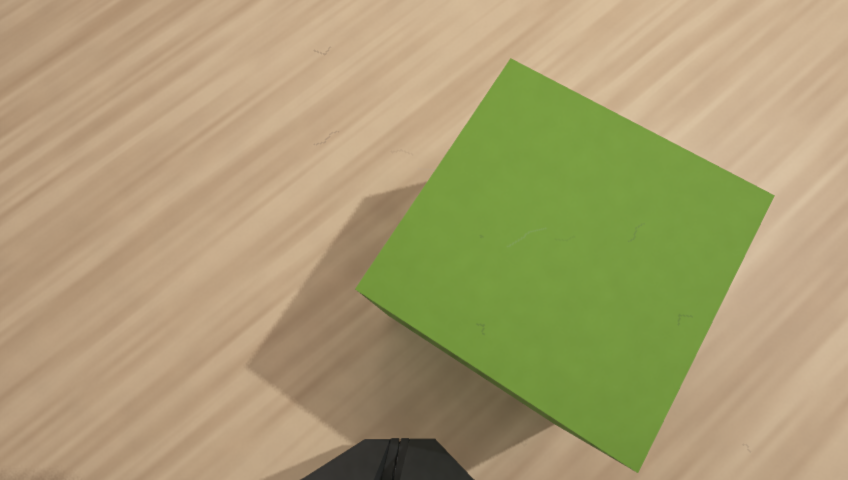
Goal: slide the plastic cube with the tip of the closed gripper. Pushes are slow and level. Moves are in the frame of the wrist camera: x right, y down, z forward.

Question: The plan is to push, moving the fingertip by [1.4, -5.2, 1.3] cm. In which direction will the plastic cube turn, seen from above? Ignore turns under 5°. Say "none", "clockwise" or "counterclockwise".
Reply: clockwise

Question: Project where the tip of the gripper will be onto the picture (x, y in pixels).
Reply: [455, 240]

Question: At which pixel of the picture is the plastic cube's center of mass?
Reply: [536, 269]

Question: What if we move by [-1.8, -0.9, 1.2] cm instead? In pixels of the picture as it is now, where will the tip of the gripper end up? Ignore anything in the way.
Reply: [338, 400]
